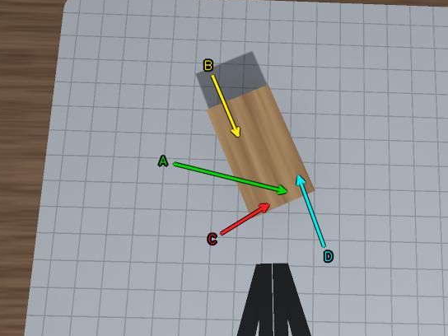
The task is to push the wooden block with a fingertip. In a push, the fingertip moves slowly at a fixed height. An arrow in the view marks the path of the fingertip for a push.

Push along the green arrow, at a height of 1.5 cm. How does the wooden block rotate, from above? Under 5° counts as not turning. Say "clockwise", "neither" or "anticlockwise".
anticlockwise

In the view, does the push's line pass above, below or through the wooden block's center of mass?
Below it

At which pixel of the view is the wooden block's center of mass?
(260, 151)
